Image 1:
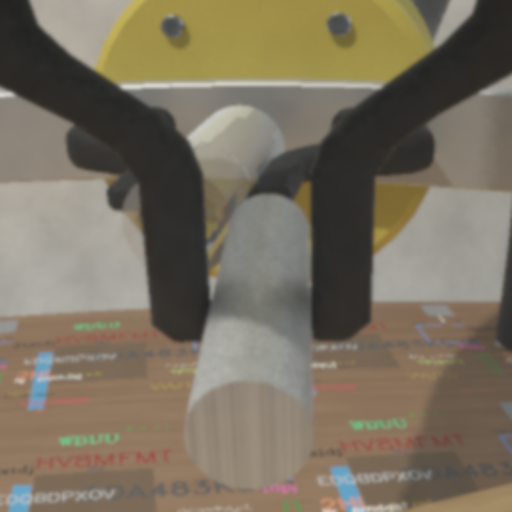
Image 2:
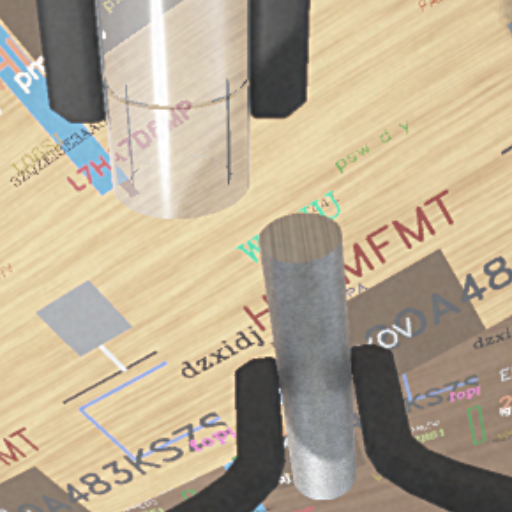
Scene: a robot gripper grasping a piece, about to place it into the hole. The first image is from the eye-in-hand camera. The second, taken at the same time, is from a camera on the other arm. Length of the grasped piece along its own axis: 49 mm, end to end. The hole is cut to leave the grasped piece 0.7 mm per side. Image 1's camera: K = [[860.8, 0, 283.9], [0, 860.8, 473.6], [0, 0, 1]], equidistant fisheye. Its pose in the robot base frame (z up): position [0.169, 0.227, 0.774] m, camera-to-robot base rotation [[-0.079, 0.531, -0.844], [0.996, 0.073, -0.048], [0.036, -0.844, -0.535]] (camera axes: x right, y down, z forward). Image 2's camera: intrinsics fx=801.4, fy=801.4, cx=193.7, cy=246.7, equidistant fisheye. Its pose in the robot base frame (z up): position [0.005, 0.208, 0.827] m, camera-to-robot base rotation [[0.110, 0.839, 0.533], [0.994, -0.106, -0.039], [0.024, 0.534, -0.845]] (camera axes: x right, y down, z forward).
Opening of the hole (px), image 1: (177, 224)
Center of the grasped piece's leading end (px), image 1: (268, 232)
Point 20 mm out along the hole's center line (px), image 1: (134, 276)
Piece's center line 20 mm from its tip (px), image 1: (262, 292)
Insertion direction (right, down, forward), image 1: [0.16, -0.58, 0.80]
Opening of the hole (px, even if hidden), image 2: (181, 180)
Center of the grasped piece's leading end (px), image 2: (300, 236)
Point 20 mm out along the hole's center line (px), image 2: (187, 305)
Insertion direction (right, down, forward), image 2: [-0.03, -0.81, -0.59]
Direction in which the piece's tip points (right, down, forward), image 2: [-0.17, -0.80, -0.58]
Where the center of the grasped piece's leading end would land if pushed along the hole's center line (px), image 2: (302, 186)
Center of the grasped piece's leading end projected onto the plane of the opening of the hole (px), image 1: (277, 214)
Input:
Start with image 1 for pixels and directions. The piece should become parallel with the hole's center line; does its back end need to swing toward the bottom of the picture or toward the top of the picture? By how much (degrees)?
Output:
0 degrees
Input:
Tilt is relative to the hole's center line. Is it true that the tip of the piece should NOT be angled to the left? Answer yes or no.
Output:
yes
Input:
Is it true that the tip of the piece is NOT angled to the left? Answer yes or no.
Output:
no
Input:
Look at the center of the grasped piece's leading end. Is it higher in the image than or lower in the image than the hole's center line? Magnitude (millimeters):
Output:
2.0 mm higher
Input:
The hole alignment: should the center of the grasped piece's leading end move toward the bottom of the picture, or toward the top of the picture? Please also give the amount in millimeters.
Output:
2.0 mm down
